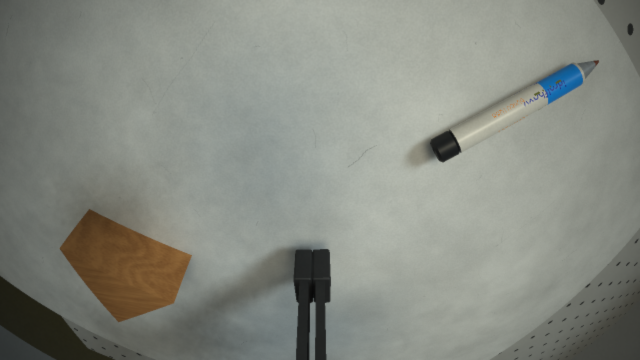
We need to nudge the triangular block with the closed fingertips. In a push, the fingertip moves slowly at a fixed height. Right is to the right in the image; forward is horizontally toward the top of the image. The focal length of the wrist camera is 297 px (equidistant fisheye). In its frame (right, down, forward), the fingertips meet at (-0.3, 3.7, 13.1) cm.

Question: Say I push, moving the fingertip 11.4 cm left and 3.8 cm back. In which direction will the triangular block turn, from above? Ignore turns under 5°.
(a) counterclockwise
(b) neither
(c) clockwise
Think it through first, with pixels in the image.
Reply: The push goes from (313, 262) to (132, 291).
In the image, it goes mostly left.
The center of mass is at (125, 272). Projected to the push's height, it's at (130, 263).
The push's line passes below the center of mass.
Pushing left, below the center of mass, turns it clockwise.
Answer: c
